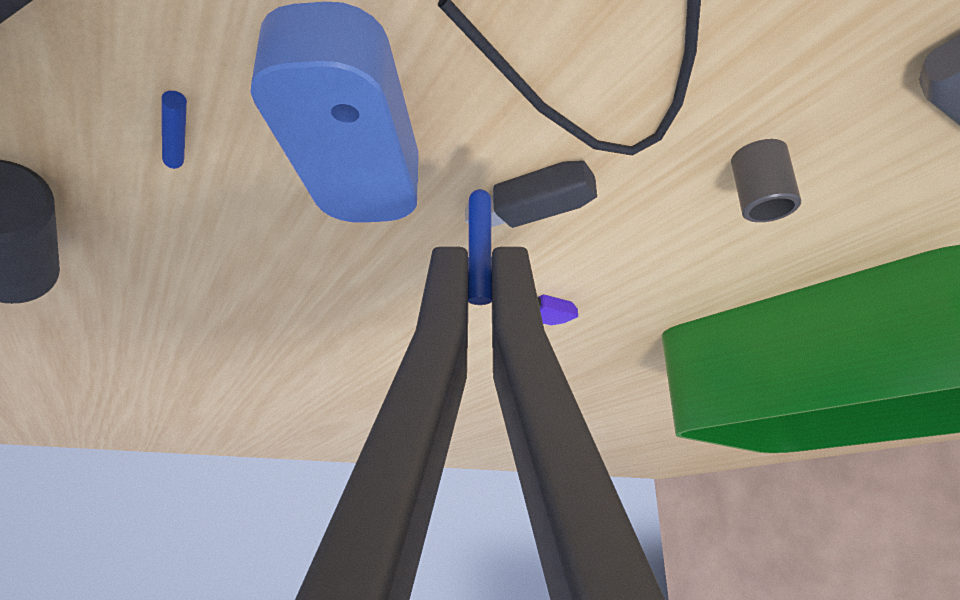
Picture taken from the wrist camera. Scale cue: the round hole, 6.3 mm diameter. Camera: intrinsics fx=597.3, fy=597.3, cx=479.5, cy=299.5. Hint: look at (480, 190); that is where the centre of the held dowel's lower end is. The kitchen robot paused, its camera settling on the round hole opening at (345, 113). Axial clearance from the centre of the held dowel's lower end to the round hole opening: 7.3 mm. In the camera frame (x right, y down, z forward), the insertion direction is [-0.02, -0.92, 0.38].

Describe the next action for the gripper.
Tilt the held dowel's tail end 2° nearer to the camera, pivoting on its tip. Shift the held dowel 32 mm to the left and 17 mm nearer to the camera. Then guide it straight in.
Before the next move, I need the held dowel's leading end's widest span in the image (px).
10
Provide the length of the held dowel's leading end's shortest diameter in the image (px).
5
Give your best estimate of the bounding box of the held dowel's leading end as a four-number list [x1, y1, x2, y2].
[474, 188, 485, 193]
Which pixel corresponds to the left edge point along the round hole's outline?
(331, 112)
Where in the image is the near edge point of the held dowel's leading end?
(480, 188)
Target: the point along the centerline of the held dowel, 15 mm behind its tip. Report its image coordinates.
(480, 244)
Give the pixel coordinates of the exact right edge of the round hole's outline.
(359, 114)
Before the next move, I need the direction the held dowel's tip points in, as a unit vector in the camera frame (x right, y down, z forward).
[0.00, -0.94, 0.35]
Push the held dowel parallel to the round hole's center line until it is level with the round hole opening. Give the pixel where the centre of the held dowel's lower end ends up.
(479, 166)
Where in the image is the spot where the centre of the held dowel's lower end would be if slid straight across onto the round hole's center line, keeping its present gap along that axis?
(342, 140)
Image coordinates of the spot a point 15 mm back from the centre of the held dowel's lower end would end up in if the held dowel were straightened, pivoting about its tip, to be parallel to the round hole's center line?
(481, 243)
